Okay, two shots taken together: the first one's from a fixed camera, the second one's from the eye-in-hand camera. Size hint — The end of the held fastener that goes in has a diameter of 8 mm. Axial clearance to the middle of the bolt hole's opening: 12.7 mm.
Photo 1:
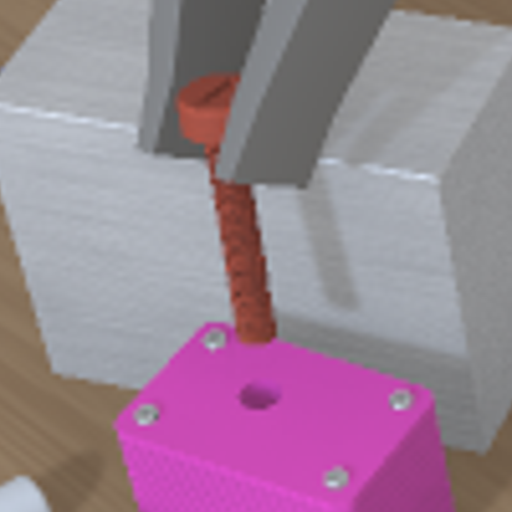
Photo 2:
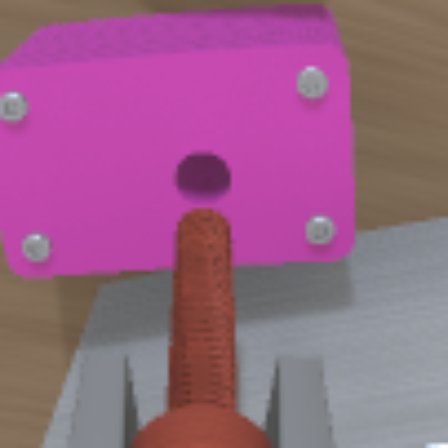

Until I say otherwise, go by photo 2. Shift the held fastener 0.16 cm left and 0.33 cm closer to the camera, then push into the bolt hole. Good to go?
Not yet. Tilt the held fastener's back end 5° left and 7° closer to the camera, pivoting on its tip. Then make that move, and slide it straight in.
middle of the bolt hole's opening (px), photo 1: (260, 394)
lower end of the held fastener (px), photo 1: (257, 336)
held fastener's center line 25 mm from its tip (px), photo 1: (239, 230)
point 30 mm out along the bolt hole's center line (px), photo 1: (234, 283)
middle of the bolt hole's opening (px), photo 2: (202, 178)
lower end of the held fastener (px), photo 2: (203, 230)
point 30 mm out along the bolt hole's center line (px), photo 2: (186, 255)
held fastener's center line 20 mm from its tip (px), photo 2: (203, 307)
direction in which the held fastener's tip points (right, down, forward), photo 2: [0.03, -0.67, 0.74]
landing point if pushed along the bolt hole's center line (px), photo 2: (209, 200)
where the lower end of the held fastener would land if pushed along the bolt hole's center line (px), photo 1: (268, 382)
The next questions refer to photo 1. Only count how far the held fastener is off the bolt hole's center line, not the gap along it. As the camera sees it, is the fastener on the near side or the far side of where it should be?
the far side
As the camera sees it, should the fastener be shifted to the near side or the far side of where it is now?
the near side
